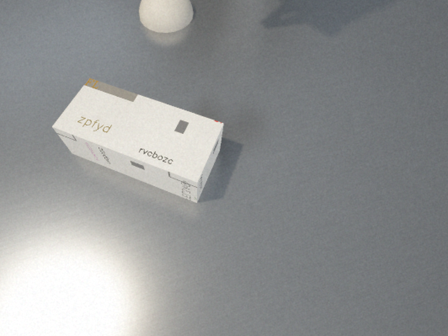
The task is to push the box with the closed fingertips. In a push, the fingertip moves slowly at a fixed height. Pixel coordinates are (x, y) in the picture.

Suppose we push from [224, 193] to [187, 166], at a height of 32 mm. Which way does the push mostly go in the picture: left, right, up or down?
left

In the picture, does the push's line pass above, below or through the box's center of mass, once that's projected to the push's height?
Through it

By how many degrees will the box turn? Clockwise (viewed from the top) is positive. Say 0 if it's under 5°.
0
